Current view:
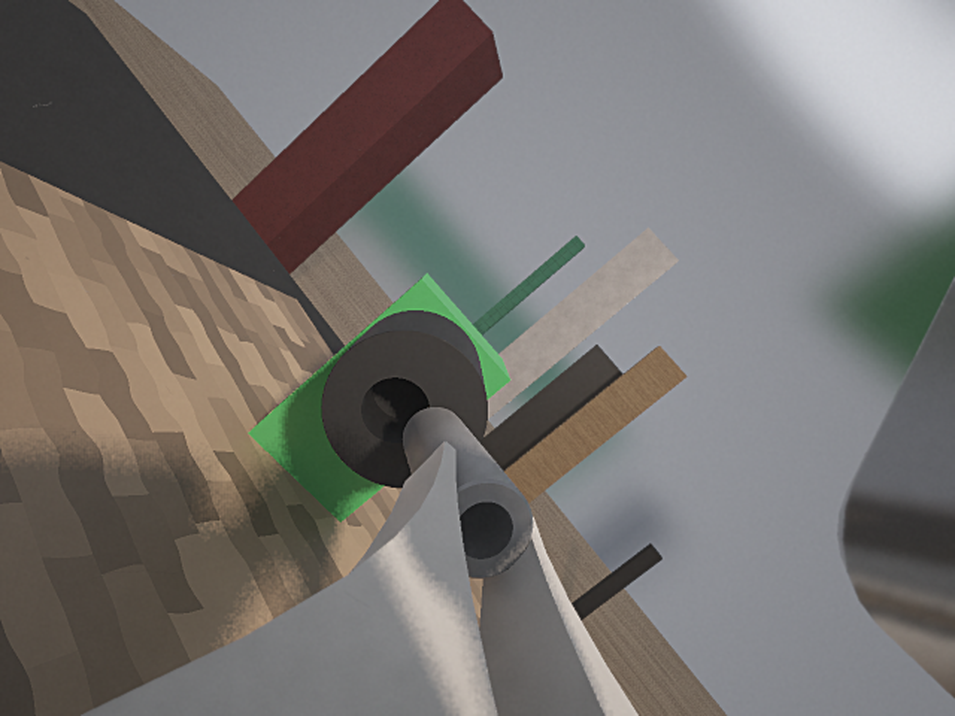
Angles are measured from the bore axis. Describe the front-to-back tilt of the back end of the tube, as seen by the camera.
Leaning toward the camera
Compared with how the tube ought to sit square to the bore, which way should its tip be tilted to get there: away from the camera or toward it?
Toward it
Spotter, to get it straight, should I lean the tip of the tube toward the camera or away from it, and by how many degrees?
Toward the camera, 8°
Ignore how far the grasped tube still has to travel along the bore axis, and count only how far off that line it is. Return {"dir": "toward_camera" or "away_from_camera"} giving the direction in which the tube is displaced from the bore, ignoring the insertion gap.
{"dir": "away_from_camera"}
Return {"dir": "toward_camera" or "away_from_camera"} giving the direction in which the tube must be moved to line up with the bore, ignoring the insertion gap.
{"dir": "toward_camera"}
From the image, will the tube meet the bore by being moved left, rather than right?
Yes
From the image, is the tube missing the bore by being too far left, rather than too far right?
No
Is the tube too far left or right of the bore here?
right
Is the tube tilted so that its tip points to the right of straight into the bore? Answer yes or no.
no
